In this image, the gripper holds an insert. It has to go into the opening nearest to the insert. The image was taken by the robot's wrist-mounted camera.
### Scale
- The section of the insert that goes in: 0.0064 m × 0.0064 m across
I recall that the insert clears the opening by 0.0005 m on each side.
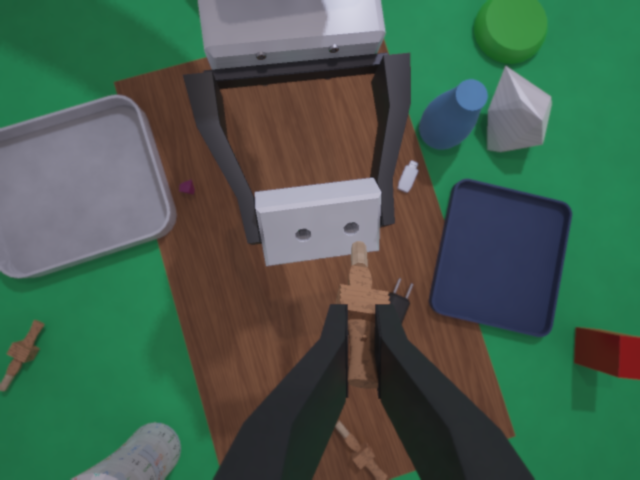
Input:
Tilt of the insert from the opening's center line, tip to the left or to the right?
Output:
Right

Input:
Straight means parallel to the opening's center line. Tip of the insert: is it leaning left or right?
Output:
Right.

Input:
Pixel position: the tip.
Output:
[358, 246]

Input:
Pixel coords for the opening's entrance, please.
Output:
[351, 228]

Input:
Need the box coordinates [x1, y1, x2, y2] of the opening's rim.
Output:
[343, 222, 359, 235]

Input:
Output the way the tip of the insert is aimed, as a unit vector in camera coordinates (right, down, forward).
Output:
[0.06, -0.62, 0.79]

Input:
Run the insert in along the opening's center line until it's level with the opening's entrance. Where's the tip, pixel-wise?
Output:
[352, 228]

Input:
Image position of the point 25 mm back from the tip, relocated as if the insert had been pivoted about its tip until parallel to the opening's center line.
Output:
[372, 284]
